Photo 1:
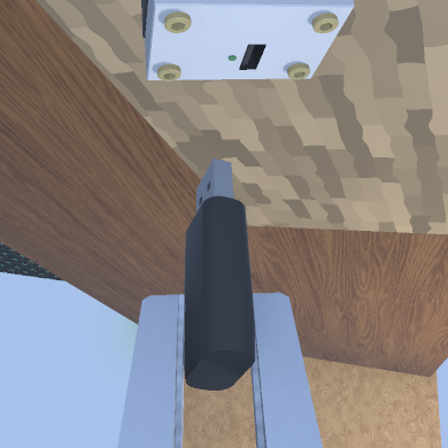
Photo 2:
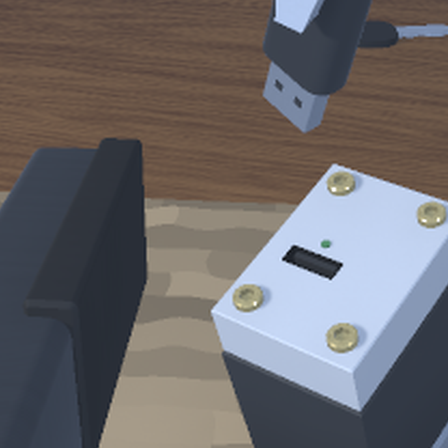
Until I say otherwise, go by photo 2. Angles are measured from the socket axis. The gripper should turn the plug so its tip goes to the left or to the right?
So the tip goes to the right.

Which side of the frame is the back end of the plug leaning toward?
Right

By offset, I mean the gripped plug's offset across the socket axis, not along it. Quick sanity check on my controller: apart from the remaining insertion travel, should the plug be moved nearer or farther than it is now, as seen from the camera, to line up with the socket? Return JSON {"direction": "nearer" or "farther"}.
{"direction": "nearer"}

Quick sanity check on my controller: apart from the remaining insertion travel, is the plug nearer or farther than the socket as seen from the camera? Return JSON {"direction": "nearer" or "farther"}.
{"direction": "farther"}

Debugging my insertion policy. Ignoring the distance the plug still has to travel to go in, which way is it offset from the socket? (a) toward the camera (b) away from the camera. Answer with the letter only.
b

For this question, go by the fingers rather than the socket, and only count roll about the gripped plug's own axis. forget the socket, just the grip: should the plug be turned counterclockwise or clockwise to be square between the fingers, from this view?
counterclockwise

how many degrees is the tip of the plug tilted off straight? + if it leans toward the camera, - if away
-7°

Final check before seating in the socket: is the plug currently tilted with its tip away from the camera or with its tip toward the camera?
It is tilted with its tip 7° away from the camera.

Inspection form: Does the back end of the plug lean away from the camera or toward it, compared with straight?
The back end leans 7° toward the camera.

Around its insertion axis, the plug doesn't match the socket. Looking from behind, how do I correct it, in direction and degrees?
Counter-clockwise by 13°

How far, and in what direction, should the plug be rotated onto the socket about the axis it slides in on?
13 degrees counterclockwise

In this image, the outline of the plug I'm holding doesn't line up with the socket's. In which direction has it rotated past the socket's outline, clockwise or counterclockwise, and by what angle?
Clockwise, 13°.
